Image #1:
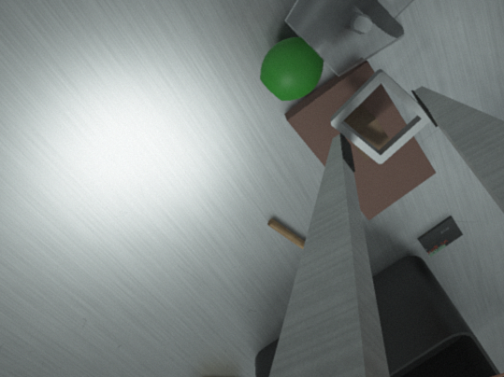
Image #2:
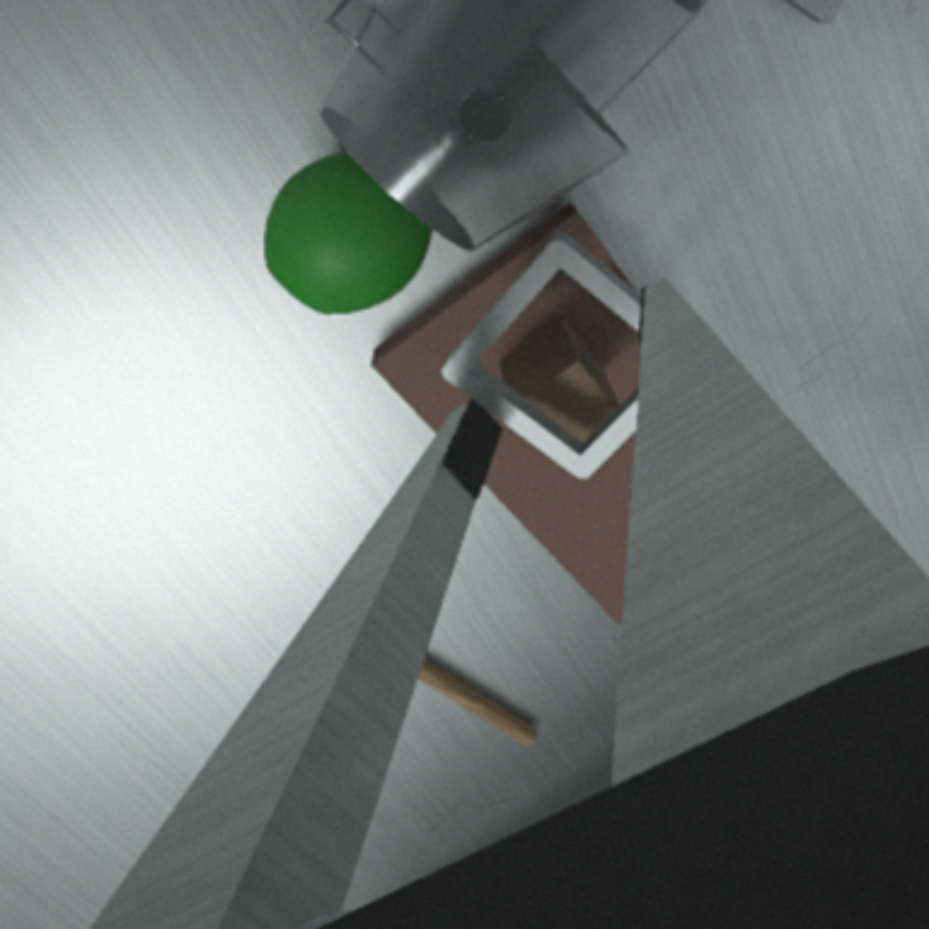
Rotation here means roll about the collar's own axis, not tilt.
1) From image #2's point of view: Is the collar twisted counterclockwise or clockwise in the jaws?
Counterclockwise

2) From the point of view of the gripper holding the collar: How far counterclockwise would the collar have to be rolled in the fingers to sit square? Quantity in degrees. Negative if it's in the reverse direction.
-14

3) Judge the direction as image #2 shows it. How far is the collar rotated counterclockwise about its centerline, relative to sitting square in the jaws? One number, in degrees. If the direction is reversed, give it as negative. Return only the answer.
14

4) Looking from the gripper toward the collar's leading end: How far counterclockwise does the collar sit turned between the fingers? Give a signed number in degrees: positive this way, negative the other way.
14

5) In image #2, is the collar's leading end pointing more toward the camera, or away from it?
Away
